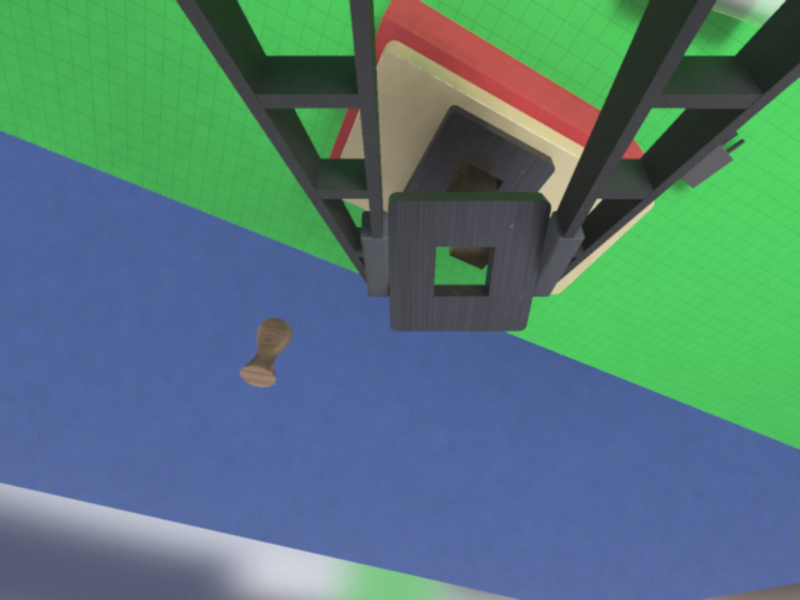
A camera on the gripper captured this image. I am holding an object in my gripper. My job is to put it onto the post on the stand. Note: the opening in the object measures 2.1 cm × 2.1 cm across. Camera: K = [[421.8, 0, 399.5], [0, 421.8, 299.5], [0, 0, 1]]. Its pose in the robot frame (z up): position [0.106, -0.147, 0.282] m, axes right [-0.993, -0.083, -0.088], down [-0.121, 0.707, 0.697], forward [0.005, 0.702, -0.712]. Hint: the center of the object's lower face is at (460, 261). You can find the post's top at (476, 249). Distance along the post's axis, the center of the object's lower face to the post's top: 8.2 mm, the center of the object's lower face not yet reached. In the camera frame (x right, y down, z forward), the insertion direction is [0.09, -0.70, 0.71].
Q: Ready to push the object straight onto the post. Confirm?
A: Not yet. Tilt the object's rear end 6° left and 10° away from the camera, pivoting on its leading end. Twist it 26° clockwise, as seen from its rear end. Shift the object 6.3 mm right. Then push it straight on.

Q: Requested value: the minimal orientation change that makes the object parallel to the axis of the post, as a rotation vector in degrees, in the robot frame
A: [-11, 4, 0]

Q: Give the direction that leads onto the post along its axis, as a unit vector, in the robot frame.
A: [0.00, 0.00, -1.00]

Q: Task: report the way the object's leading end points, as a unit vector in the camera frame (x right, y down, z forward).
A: [0.00, -0.56, 0.83]

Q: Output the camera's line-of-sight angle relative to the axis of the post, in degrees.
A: 38

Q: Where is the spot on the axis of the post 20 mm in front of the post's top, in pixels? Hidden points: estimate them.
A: (478, 282)

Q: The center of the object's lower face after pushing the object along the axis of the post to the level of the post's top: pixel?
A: (460, 248)
